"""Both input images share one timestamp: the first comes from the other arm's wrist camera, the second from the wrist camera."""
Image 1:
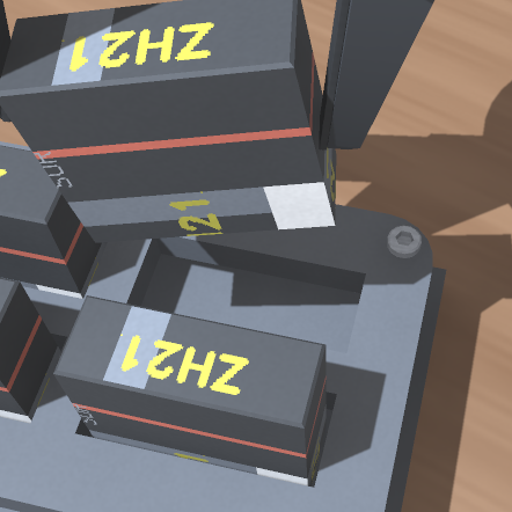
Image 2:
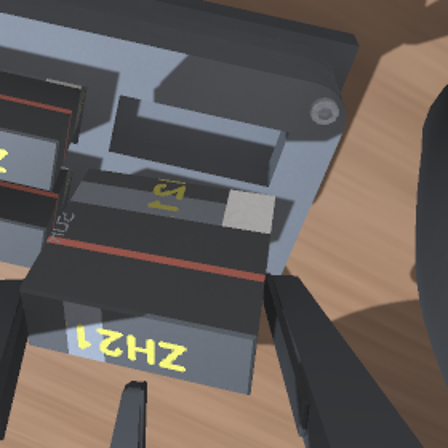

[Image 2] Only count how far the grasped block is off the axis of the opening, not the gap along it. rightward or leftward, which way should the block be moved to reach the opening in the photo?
rightward
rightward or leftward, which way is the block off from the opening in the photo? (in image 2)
leftward
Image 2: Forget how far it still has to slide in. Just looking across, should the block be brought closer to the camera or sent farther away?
farther away
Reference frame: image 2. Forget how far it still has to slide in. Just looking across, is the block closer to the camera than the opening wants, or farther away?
closer
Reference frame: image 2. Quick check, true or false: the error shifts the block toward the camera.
True
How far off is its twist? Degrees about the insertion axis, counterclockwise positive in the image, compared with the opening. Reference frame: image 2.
+12
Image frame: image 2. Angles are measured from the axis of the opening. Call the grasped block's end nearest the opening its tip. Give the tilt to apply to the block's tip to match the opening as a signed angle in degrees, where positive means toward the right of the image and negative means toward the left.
-9°
